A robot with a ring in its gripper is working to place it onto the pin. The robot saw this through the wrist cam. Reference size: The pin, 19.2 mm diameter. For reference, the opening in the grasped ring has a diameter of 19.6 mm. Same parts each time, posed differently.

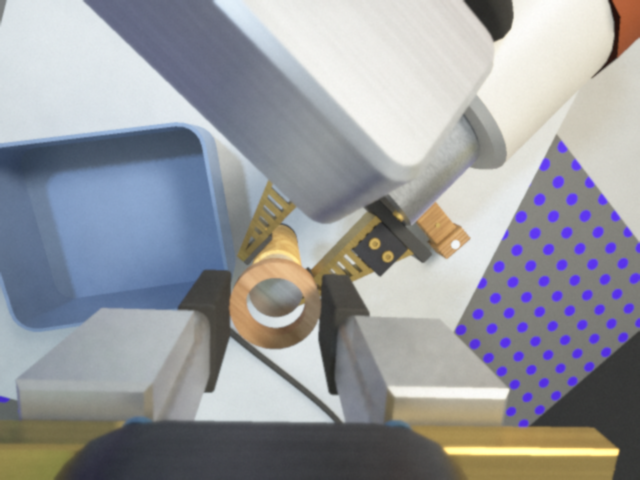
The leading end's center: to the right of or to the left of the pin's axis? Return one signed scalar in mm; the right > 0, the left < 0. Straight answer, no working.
0.1
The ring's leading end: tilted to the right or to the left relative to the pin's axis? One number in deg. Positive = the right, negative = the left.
0
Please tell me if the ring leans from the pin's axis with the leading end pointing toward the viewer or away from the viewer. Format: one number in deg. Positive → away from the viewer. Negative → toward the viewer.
0

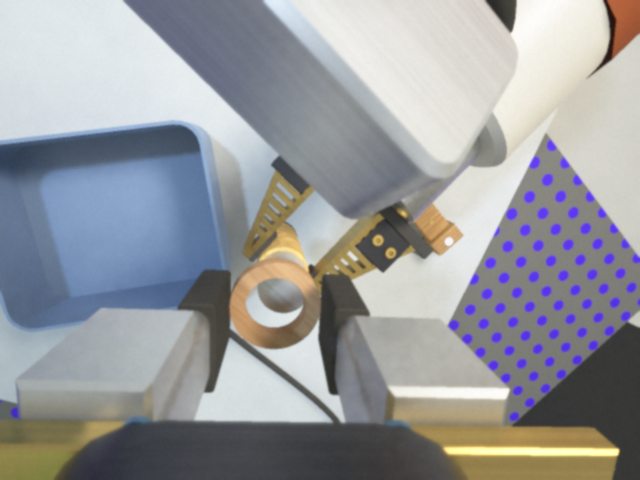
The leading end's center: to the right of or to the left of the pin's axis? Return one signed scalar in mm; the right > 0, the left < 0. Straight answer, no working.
-3.5
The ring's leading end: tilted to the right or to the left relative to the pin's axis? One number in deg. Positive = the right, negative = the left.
-2
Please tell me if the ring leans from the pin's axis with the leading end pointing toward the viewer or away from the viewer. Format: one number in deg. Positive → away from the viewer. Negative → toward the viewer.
-1

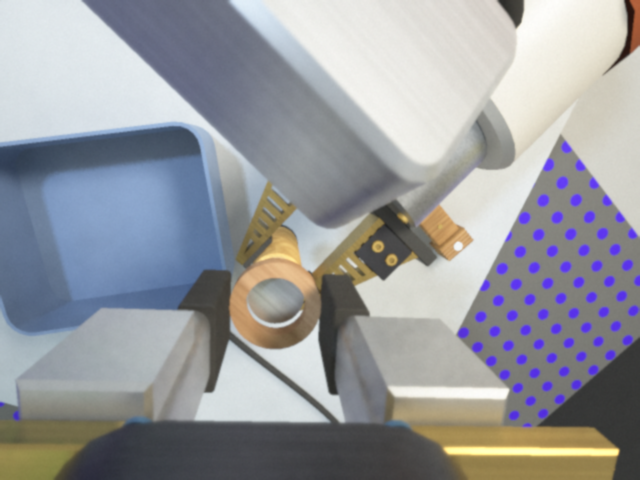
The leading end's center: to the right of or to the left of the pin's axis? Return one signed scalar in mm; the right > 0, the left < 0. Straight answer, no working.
0.0
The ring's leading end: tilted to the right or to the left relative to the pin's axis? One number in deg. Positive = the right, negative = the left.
0
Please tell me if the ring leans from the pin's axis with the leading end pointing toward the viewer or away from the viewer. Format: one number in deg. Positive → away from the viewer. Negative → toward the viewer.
0

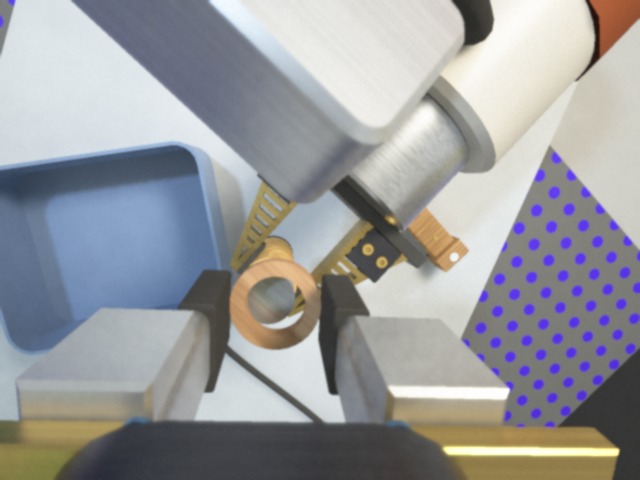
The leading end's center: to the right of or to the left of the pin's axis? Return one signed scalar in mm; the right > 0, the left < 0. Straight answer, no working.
3.1
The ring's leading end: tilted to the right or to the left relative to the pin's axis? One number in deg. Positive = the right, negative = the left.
2
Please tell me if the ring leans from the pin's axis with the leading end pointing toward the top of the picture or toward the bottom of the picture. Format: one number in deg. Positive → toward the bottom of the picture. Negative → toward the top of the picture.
1

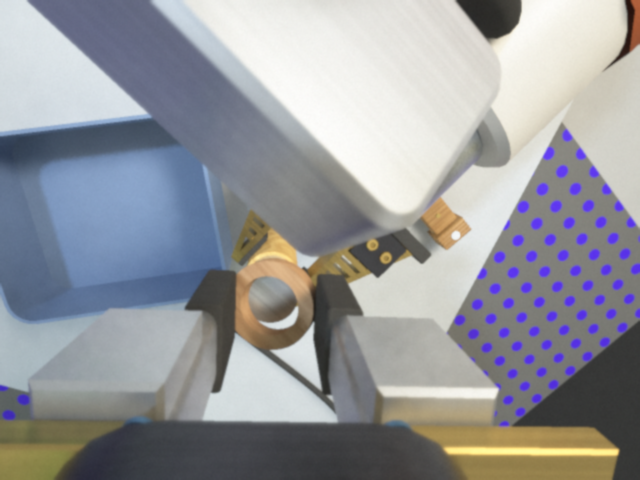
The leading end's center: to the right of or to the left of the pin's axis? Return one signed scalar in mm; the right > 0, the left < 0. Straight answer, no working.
1.9
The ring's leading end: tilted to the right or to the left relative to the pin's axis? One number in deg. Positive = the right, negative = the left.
18
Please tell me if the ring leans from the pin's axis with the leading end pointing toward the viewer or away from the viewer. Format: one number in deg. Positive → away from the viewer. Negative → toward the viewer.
6

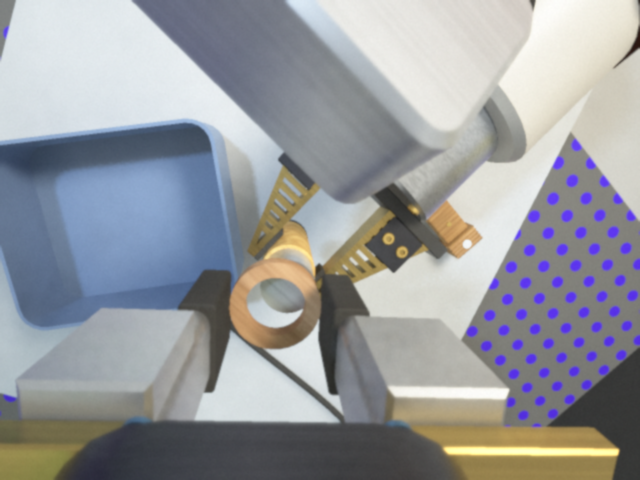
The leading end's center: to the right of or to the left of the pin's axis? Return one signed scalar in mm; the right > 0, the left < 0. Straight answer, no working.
-3.9
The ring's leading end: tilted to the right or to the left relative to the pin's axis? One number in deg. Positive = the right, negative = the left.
-1
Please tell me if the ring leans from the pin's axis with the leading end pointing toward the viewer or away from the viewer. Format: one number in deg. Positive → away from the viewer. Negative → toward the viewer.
0

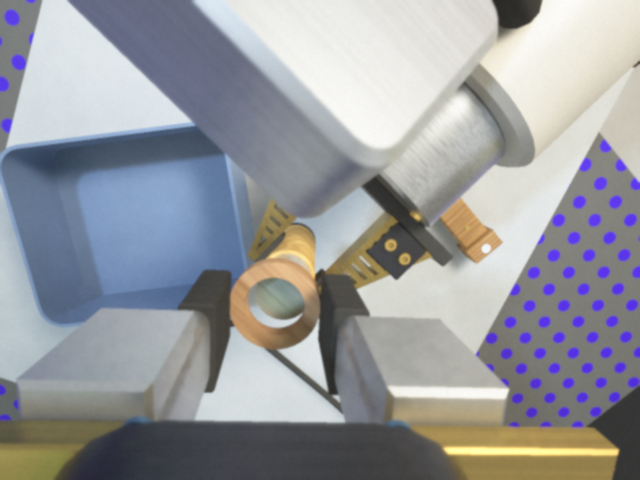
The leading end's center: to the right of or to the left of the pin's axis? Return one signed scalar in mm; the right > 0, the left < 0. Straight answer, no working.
-1.5
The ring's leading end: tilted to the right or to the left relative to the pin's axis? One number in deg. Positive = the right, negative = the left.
1
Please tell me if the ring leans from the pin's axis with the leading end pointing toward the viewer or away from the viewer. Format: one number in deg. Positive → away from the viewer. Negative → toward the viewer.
0

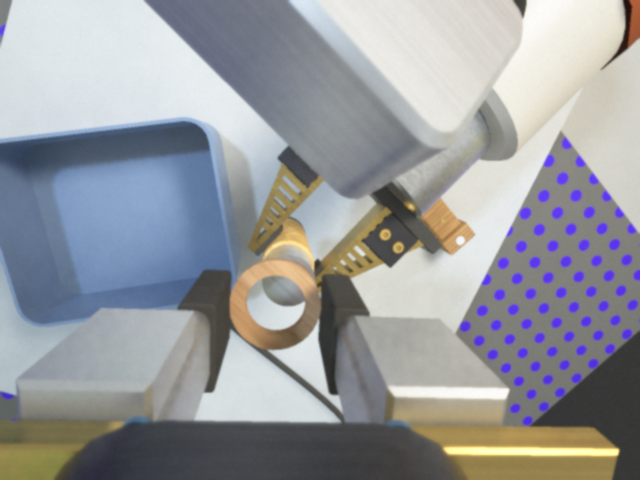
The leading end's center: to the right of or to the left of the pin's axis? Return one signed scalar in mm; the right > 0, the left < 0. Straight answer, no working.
-4.4
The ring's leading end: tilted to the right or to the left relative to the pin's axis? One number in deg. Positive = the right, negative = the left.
1
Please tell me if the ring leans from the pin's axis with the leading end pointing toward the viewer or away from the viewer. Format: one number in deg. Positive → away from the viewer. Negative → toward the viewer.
7
